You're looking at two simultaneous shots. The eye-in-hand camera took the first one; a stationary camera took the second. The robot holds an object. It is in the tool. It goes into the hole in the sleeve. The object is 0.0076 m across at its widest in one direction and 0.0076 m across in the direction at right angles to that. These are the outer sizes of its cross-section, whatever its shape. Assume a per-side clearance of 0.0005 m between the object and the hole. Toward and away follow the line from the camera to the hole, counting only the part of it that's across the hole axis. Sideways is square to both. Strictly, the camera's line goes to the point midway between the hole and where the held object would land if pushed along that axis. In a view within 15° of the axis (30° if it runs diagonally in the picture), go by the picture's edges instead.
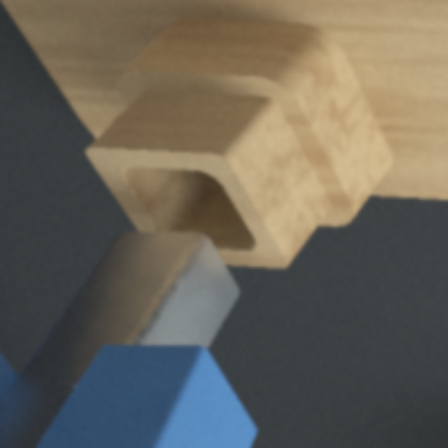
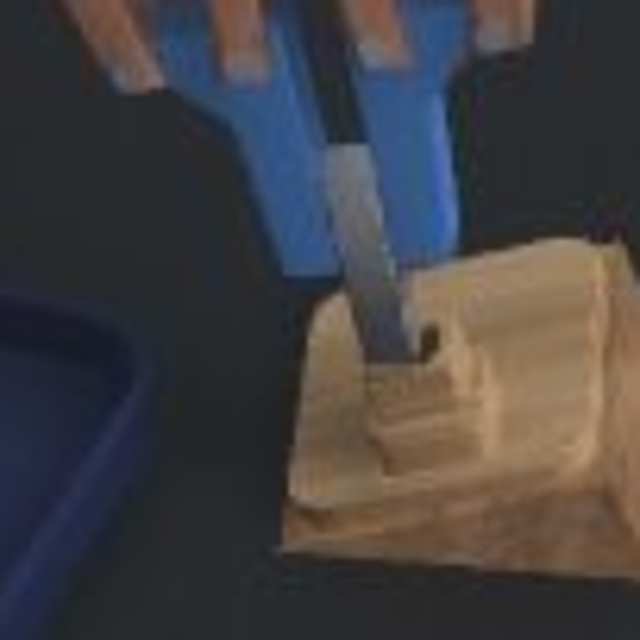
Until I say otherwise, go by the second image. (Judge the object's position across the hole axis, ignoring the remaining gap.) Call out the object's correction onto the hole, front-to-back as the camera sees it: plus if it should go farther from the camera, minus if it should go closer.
+3.0 mm
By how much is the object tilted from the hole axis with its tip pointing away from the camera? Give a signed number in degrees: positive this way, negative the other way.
2.0
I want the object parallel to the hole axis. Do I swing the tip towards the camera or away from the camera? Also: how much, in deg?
towards, 2.0 deg
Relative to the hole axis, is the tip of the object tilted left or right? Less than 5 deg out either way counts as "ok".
left
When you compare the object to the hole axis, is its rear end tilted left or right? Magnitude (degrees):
right, 7.2 deg
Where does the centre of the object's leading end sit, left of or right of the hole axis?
left
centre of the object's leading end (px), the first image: (179, 265)
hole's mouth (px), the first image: (189, 209)
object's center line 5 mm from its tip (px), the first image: (152, 307)
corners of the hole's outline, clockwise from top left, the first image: (116, 167), (213, 172), (260, 250), (168, 245)
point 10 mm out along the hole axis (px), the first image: (119, 293)
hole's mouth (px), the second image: (407, 347)
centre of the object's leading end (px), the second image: (393, 345)
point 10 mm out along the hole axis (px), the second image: (384, 291)
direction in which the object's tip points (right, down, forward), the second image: [0.24, 0.78, 0.58]
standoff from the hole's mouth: 3.2 mm
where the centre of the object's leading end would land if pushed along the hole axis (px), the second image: (400, 363)
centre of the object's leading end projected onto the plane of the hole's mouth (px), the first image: (200, 239)
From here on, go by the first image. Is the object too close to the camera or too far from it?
Too far
